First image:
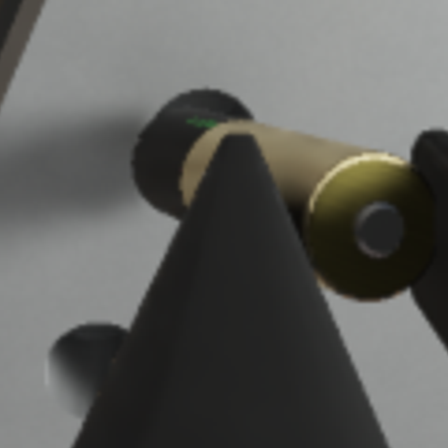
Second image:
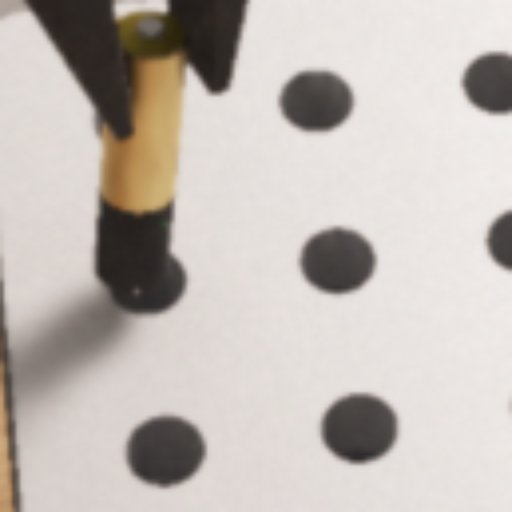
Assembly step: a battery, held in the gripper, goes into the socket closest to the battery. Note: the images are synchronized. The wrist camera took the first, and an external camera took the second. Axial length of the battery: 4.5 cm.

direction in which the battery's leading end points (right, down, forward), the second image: [-0.20, 0.75, 0.63]
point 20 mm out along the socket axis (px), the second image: [142, 213]
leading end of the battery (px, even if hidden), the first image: [183, 162]

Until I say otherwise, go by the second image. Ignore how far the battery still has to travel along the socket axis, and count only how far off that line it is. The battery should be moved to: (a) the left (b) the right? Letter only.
b

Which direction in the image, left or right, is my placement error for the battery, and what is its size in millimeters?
Left, 2 mm
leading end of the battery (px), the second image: [130, 269]

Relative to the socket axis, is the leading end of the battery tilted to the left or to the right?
left

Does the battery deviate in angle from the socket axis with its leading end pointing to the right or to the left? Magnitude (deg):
left, 6°
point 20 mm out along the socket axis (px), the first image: [223, 216]
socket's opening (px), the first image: [203, 142]
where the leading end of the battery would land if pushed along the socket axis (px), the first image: [179, 142]
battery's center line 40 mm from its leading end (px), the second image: [148, 55]
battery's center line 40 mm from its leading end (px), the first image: [351, 219]
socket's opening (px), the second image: [147, 281]
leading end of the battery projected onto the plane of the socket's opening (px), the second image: [132, 288]

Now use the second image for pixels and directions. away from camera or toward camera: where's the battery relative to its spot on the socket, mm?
toward camera, 1 mm

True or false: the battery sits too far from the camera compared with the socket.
False
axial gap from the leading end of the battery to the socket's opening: 6 mm

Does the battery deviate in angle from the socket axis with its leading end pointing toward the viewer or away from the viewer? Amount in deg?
toward, 17°

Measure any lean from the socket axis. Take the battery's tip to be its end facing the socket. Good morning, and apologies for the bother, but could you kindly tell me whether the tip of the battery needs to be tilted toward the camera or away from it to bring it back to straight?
Away
